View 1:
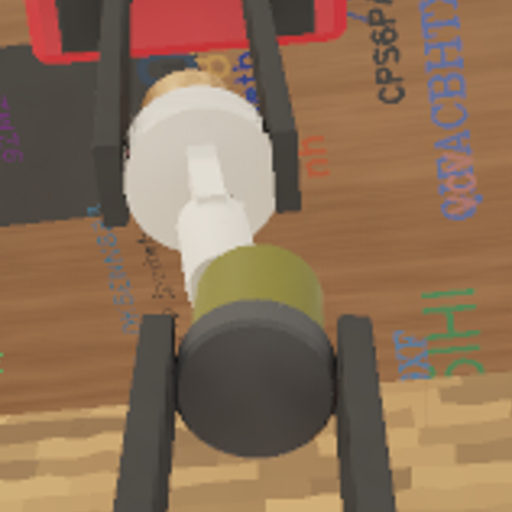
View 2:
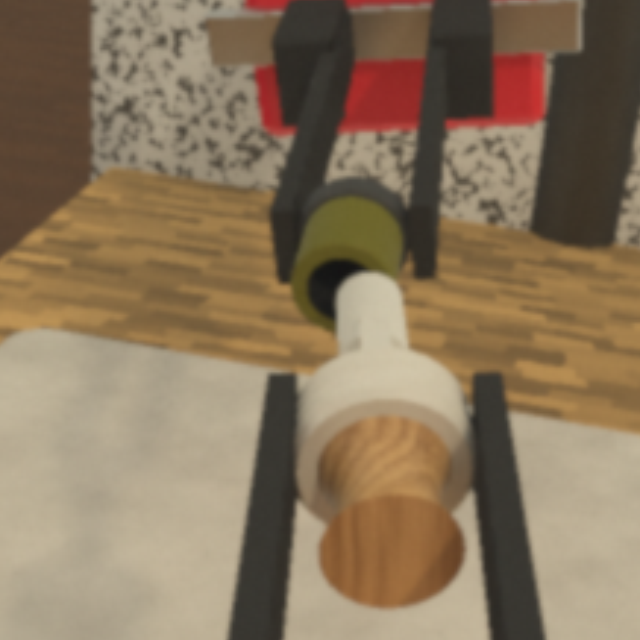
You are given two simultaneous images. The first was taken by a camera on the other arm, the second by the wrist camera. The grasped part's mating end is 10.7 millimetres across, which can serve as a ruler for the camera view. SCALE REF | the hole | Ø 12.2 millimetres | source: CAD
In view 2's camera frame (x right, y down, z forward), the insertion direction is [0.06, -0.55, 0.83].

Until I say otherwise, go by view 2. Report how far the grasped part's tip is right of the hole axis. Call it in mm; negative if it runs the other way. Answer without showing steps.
4.6
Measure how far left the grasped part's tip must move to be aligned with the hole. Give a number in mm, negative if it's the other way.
4.6
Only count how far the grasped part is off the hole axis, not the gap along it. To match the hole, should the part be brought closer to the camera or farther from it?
Farther
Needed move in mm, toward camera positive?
-1.3 mm
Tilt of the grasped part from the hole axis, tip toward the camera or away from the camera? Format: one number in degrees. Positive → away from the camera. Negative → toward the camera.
1.7
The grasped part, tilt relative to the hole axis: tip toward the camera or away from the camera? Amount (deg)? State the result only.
1.7° away
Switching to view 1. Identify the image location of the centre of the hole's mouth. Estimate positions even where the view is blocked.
(258,299)
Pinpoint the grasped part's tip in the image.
(225,287)
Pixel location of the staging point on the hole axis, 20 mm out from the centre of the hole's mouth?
(261,235)
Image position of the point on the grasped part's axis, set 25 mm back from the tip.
(209,211)
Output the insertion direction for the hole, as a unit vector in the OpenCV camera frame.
[-0.01, 0.52, -0.85]
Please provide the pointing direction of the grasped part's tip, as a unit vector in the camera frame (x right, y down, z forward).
[0.12, 0.51, -0.85]
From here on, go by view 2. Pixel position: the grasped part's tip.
(369,300)
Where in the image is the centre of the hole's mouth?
(342,290)
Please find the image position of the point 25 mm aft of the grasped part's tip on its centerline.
(376,382)
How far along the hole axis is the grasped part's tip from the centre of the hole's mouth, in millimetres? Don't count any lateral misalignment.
3.5 mm
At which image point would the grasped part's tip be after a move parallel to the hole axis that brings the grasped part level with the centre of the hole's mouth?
(371,289)
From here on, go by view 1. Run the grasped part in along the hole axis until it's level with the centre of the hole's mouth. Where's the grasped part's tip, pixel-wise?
(224,299)
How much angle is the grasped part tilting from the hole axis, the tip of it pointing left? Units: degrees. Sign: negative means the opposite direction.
-7.8
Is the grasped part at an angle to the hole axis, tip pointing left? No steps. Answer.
No
